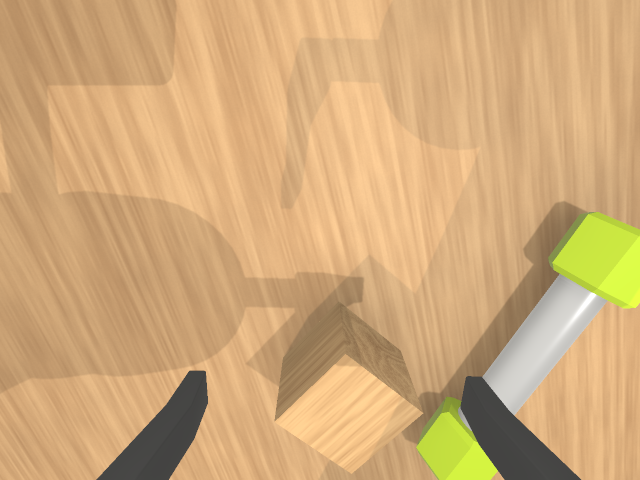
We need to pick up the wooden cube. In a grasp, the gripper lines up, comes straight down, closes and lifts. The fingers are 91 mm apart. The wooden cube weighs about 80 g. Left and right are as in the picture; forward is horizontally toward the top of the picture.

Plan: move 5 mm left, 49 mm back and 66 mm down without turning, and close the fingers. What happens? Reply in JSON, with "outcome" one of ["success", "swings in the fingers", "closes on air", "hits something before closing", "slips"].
{"outcome": "hits something before closing"}
